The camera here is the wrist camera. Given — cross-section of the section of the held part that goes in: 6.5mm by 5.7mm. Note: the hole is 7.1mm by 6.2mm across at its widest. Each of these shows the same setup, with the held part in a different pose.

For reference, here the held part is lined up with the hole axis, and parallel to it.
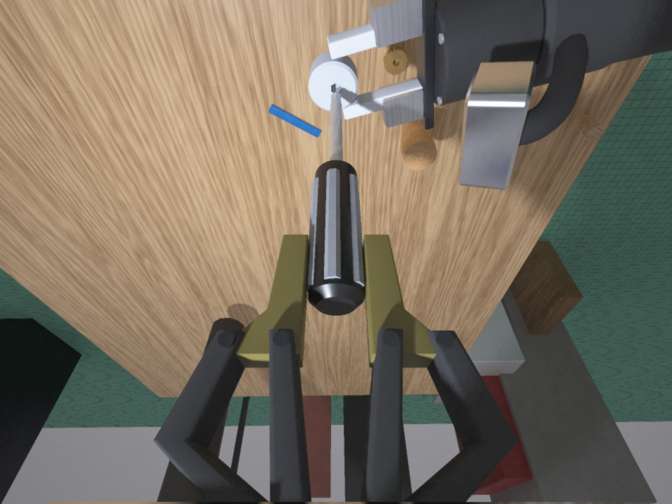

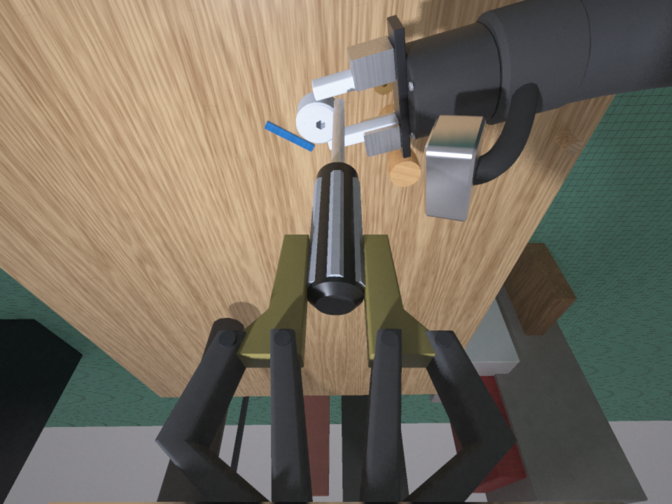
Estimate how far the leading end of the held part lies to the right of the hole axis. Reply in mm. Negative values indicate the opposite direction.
11.2
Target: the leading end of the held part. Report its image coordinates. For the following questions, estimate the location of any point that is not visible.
x=339, y=102
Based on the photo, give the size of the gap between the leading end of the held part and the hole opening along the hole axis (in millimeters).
13.7 mm
